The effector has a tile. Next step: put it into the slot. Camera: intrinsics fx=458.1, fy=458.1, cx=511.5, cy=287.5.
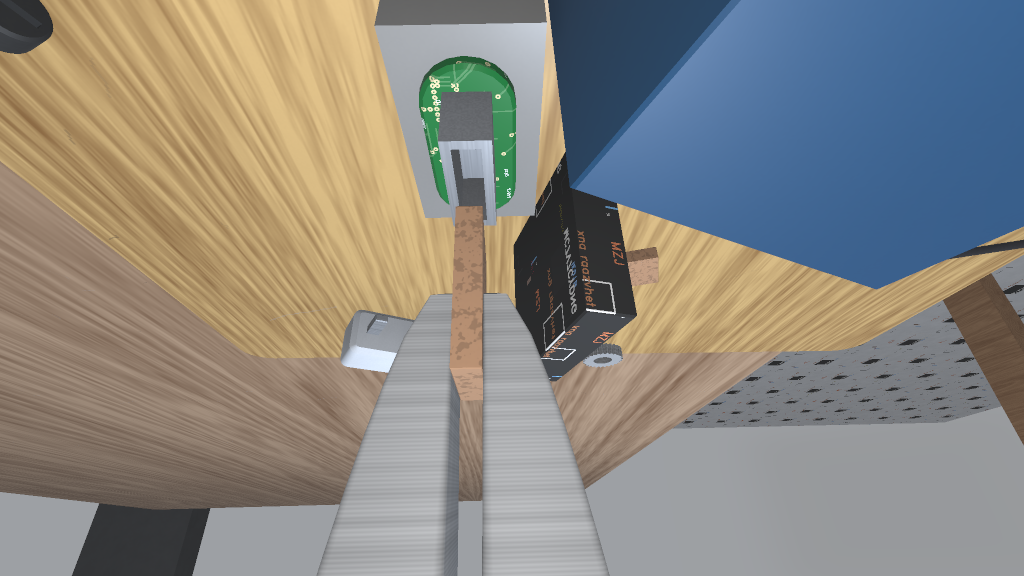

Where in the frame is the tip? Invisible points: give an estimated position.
(472, 235)

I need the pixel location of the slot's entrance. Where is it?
(470, 188)

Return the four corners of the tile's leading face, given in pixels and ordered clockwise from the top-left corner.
(455, 205), (482, 205), (486, 260), (464, 261)

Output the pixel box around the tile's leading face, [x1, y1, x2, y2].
[455, 205, 486, 261]

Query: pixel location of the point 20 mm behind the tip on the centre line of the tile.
(471, 312)

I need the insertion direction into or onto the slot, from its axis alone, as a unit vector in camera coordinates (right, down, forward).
[-0.03, -0.87, 0.49]

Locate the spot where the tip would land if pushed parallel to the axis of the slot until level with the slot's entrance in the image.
(473, 207)

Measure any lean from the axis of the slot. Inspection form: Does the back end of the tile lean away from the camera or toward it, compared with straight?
The back end leans 2° away from the camera.

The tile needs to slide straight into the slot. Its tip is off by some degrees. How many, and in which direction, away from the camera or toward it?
2 degrees, toward the camera.

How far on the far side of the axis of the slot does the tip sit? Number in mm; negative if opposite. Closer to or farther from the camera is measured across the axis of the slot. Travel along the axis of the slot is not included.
7

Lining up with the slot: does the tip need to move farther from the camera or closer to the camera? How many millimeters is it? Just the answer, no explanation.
7 mm closer

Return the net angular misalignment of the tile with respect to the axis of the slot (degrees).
2
